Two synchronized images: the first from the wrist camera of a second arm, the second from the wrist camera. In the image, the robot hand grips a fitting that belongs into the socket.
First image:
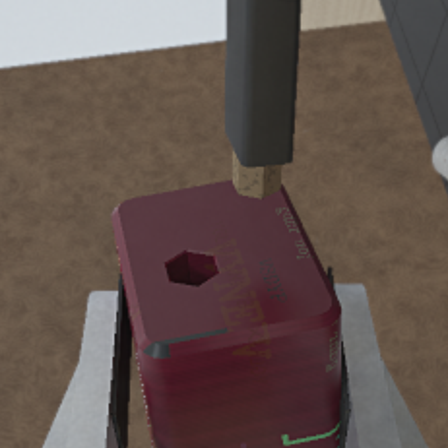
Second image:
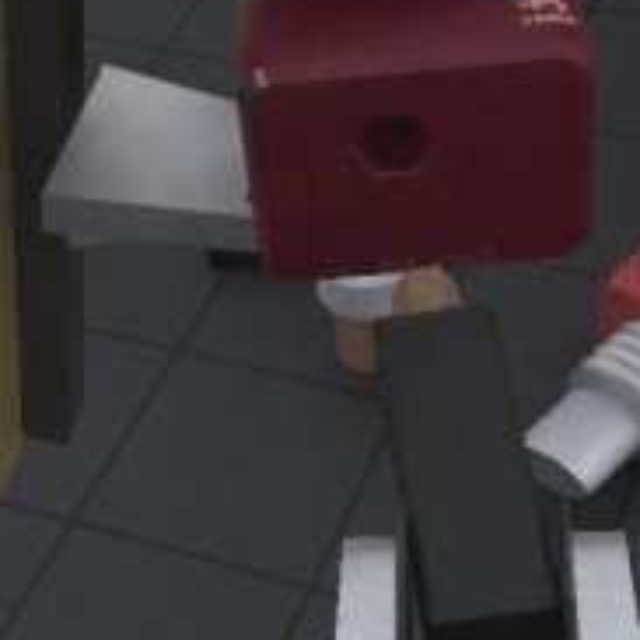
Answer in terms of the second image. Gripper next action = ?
Tilt the fitting's back end 4 degrees to the left and 6 degrees nearer to the camera, pivoting on its tip. Shift the fitting 1.4 mm to the left and 9.2 mm nearer to the camera. Then slide it straight in.
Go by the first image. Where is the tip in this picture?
(256, 186)
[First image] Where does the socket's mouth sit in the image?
(192, 267)
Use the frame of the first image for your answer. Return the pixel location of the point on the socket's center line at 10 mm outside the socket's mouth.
(184, 204)
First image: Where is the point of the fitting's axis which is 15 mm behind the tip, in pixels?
(259, 73)
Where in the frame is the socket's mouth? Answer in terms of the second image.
(393, 145)
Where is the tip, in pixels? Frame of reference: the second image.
(423, 287)
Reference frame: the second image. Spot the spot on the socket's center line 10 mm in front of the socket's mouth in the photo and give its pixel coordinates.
(400, 212)
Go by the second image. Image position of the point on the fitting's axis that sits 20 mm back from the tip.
(458, 456)
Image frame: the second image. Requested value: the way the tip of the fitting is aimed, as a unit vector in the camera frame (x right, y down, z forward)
[-0.11, -0.76, 0.63]
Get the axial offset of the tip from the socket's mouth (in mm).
9.5 mm
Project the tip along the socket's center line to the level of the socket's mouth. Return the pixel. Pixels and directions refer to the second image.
(416, 223)
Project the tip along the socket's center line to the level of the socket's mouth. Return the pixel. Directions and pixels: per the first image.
(259, 246)
